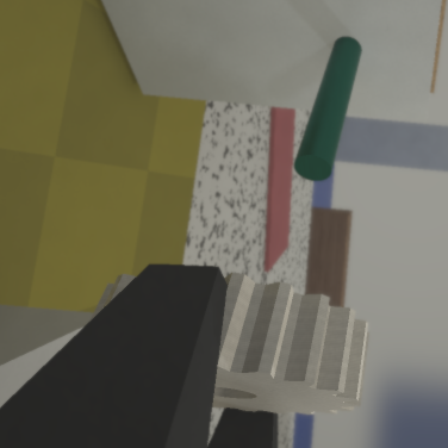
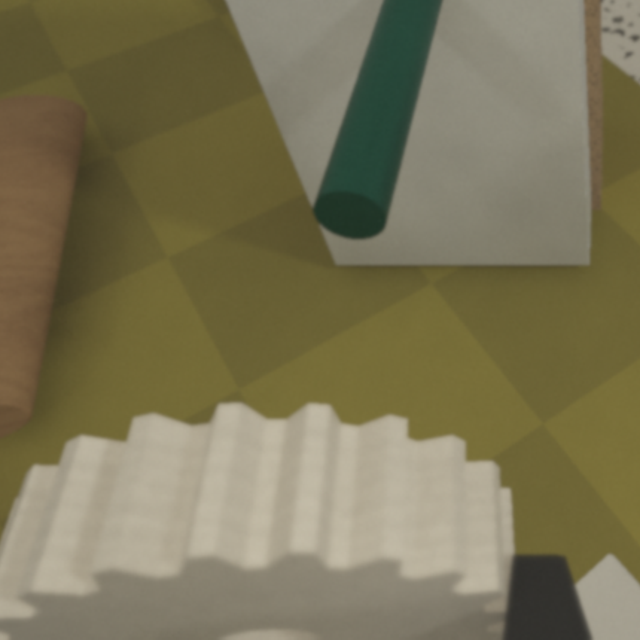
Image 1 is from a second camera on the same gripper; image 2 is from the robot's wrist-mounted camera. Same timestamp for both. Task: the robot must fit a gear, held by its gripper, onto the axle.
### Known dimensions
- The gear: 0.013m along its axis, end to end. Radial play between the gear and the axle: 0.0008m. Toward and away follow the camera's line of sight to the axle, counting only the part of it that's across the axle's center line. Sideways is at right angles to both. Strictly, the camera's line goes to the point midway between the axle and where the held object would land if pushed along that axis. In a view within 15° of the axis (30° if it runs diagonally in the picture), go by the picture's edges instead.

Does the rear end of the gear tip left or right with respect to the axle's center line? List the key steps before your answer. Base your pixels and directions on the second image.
Leading end at x=285, y=518
10 mm back along its center line: x=272, y=613
If it were straight, that would be at x=258, y=614
The difference has a component of 13.2 px right
At about 10.34 px/mm, that's 13.2 / 10.34 = 1.3 mm
Its rear end leans asin(1.3 / 10) = 7° that way, so its leading end points left
So: Right

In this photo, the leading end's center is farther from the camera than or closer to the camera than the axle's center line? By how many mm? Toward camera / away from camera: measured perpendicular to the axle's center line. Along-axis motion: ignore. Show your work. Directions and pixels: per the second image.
The second image: leading end at x=285, y=518, axle at x=350, y=216
The first image: leading end at x=245, y=318, axle at x=312, y=168
Let g be the gap along the axis, d the offset away from the second image's camera, and s the offset to the right in the second image
s ≈ 2.4 mm
In the second image it looks 33.9 mm out along the axis: 0.77 g + 0.64 d - 0.01 s = 33.9
In the first image it looks -4.3 mm across the axis (right is positive): -0.99 d - 0.14 s = -4.3
Solving: g = 40.7 mm, d = 4.0 mm
So: 4.0 mm farther
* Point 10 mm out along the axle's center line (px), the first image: x=304, y=198
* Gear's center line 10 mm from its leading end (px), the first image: x=230, y=372
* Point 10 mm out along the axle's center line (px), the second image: x=333, y=272
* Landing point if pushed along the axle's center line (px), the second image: x=362, y=238
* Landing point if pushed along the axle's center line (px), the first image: x=295, y=168
